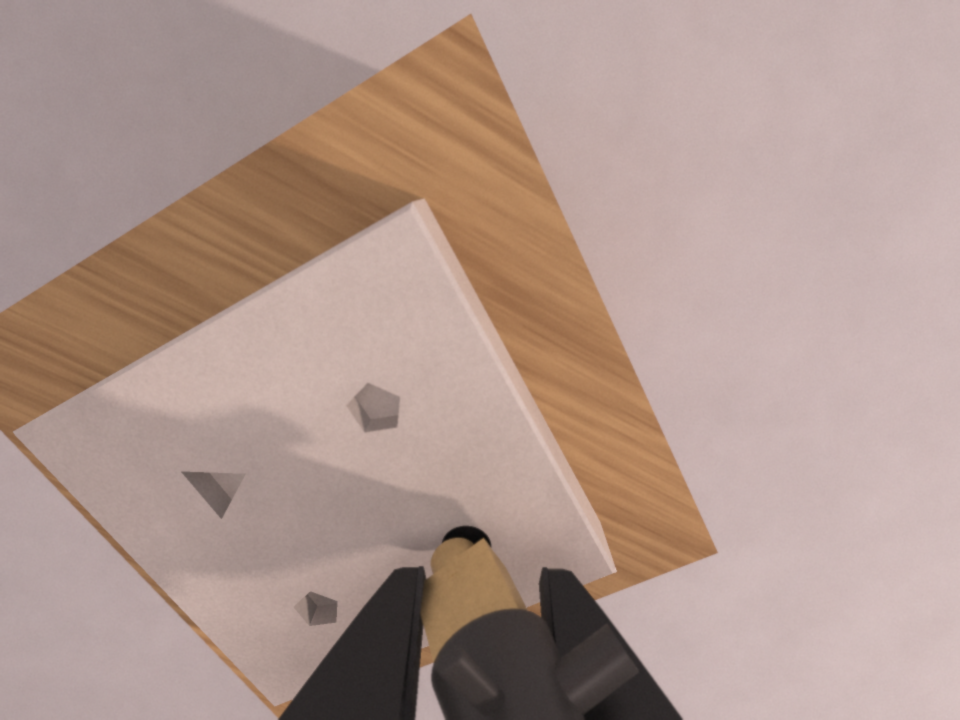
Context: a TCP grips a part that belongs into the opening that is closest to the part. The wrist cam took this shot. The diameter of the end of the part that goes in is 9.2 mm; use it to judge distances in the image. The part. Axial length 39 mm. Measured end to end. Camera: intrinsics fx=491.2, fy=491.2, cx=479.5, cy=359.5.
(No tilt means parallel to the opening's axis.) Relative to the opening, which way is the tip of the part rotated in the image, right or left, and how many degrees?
Left, 19 degrees
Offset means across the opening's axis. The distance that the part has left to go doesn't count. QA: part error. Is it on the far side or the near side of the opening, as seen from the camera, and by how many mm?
Near side, 0.8 mm
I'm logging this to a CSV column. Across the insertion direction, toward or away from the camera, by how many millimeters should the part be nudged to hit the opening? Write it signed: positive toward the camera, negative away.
-0.8
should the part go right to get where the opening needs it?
yes
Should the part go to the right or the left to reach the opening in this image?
The right
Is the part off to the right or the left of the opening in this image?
The left
